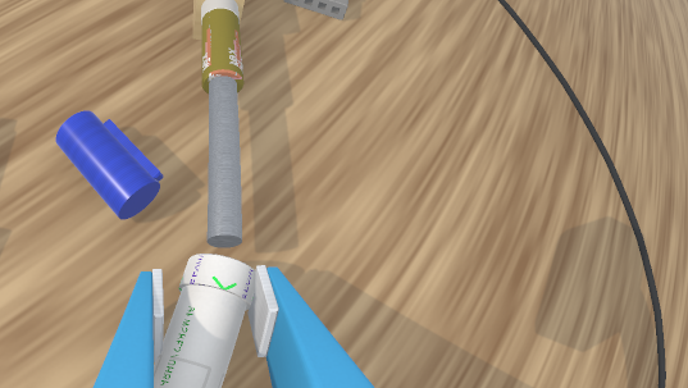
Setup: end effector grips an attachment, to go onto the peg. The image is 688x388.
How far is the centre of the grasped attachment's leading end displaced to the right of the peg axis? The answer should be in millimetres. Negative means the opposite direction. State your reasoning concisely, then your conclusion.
Leading end at [223, 269], peg at [224, 241]
Gap along the axis ≈ 5.4 mm
Pushed straight on, it lands at [223, 249]
Its miss has a component of 0.9 px to the left
Scale that way ≈ 4.01 px/mm
Offset = 0.9 / 4.01 = 0.2 mm
Answer: -0.2

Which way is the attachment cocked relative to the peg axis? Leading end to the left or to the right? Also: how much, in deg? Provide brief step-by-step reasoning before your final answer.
Leading end at [223, 269]
20 mm back along its center line: [199, 343]
If it were straight, that would be at [221, 346]
The difference has a component of 22.0 px to the left
At about 4.3 px/mm, that's 22.0 / 4.3 = 5.1 mm
Its tail end leans asin(5.1 / 20) = 15° that way, so its leading end points to the right
Answer: Right, 15°

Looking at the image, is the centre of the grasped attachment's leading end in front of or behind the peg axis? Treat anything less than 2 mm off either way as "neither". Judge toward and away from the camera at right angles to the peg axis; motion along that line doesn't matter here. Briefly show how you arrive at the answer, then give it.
Leading end at [223, 269], peg at [224, 241]
Gap along the axis ≈ 5.4 mm
Pushed straight on, it lands at [223, 249]
Its miss has a component of 7.9 px away from the viewer
Scale that way ≈ 1.45 px/mm
Offset = 7.9 / 1.45 = 5.4 mm
Answer: Behind

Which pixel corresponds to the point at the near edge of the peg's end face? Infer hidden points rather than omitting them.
[224, 234]

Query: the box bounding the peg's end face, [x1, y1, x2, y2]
[206, 234, 242, 247]

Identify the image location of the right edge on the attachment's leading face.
[258, 276]

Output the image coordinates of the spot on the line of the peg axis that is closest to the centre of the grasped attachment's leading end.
[224, 261]
